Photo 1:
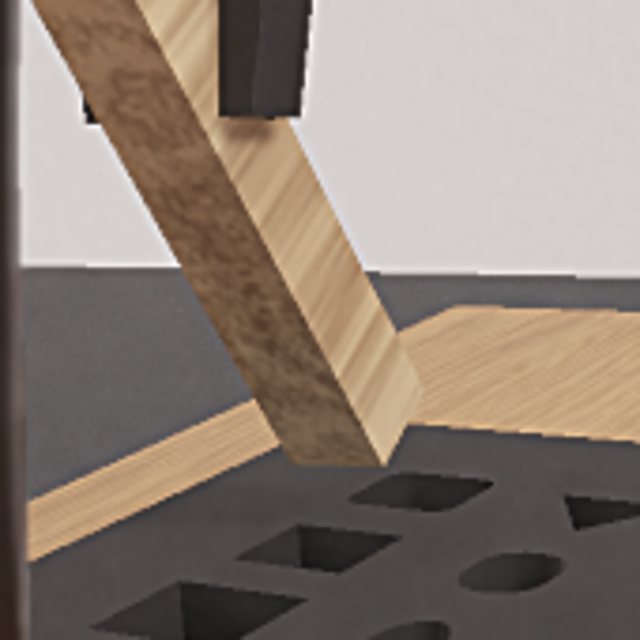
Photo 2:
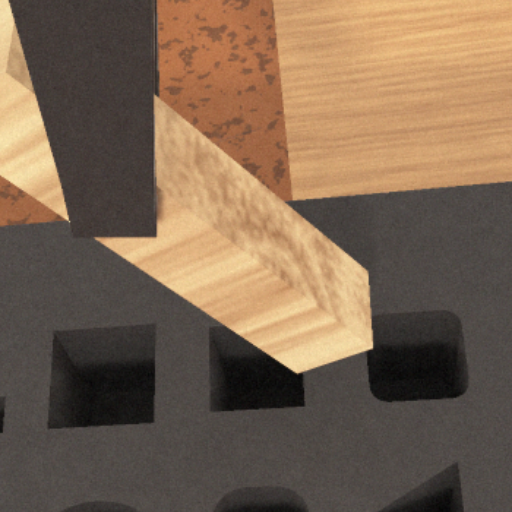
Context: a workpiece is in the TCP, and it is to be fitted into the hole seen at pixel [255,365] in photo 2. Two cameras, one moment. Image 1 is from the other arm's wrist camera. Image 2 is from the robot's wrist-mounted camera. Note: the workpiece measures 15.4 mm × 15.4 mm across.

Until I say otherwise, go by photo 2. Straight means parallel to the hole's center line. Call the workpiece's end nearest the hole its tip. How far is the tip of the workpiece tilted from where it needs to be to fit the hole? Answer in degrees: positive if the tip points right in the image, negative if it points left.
+29°
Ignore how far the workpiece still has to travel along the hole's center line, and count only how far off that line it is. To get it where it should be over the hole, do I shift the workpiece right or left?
left
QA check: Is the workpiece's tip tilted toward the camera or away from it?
The tip is tilted 9° toward the camera.
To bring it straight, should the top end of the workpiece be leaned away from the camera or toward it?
Lean it 9 degrees toward the camera.
